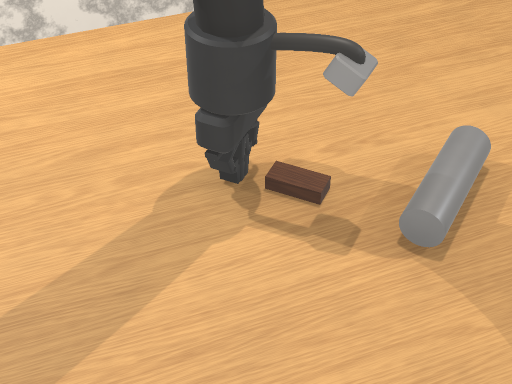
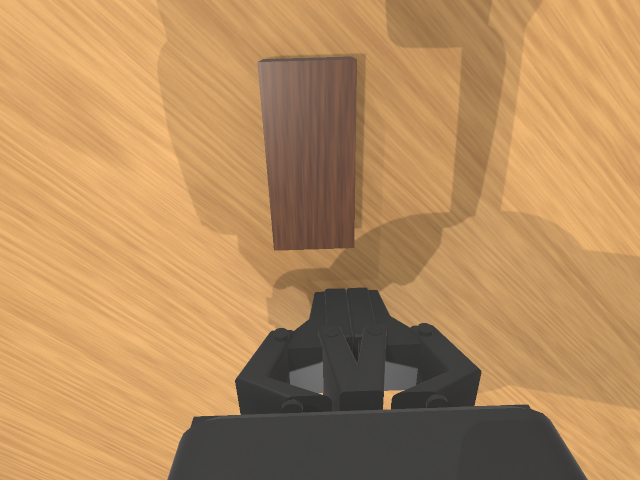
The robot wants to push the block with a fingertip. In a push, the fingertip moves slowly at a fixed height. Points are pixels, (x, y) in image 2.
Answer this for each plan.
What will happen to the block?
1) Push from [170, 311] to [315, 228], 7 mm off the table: It slides, and turns counterclockwise by about 35° (seen from above).
